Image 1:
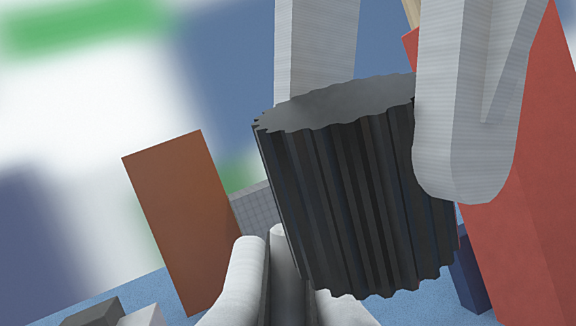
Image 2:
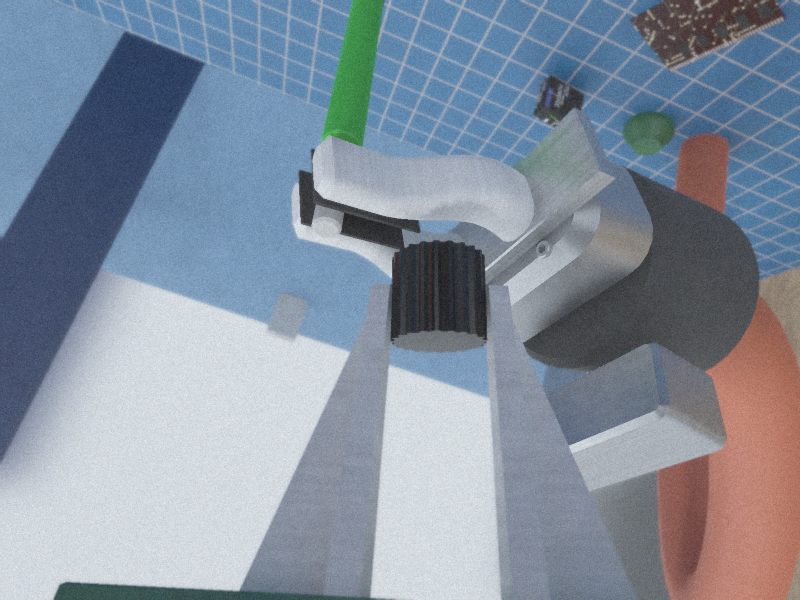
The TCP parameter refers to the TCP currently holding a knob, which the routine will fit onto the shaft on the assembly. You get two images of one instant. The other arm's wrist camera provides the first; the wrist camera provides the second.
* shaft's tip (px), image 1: (287, 226)
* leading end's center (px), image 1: (372, 243)
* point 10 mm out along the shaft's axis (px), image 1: (287, 178)
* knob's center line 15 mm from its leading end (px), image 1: (349, 142)
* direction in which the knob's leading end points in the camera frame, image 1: [0.26, 0.91, 0.33]
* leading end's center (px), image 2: (438, 258)
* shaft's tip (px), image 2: (326, 229)
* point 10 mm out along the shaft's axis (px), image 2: (320, 260)
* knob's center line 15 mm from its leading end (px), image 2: (438, 318)
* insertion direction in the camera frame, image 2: [0.05, -0.80, 0.60]
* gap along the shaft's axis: 5.5 mm
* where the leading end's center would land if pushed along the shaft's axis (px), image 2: (438, 242)
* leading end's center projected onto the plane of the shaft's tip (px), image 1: (371, 281)
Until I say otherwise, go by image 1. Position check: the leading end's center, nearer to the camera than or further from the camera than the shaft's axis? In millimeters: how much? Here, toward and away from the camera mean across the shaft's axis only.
24.0 mm nearer
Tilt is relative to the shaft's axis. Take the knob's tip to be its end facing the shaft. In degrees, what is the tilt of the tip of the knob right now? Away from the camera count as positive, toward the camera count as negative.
+13.0°
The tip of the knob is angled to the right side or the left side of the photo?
It is angled to the right side.
